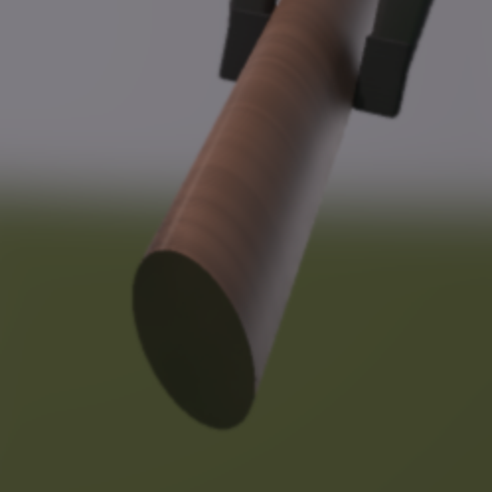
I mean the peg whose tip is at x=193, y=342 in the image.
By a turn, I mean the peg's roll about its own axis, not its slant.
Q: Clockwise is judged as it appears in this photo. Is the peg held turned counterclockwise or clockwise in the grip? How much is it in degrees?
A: Counterclockwise, 18°

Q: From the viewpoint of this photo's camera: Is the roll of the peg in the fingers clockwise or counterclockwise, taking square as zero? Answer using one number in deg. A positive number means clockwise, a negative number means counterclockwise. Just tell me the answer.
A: -18
